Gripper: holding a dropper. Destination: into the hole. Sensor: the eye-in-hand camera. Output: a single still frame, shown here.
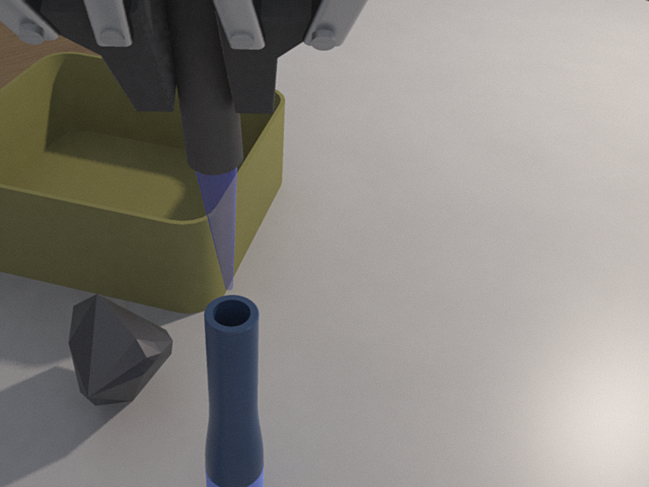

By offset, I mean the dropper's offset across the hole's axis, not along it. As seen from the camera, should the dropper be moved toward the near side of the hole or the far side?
far

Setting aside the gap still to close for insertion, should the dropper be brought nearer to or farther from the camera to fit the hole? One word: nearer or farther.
farther

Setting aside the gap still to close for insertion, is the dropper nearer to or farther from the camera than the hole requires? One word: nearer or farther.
nearer

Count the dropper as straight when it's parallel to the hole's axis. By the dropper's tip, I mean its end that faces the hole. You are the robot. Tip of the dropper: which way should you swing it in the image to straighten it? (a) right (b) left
b

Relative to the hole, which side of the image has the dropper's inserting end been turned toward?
Right

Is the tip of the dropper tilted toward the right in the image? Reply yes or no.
yes
